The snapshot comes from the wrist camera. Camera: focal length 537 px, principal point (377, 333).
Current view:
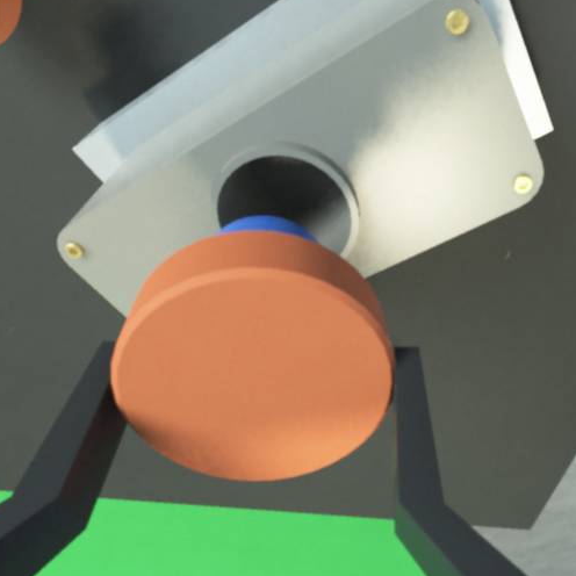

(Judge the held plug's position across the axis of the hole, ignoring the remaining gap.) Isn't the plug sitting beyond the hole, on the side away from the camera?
Yes
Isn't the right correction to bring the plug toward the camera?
Yes
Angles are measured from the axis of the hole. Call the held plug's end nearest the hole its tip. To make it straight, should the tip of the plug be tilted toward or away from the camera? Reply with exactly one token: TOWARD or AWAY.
TOWARD
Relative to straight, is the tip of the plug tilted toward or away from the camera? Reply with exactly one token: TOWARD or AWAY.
AWAY
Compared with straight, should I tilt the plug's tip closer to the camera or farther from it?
Closer to the camera.
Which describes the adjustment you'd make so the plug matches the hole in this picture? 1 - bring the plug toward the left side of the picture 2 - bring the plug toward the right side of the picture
2
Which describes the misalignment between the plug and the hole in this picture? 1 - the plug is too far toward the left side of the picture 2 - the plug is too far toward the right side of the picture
1
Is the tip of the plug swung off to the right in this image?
No.
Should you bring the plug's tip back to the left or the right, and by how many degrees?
The right, 6.1°
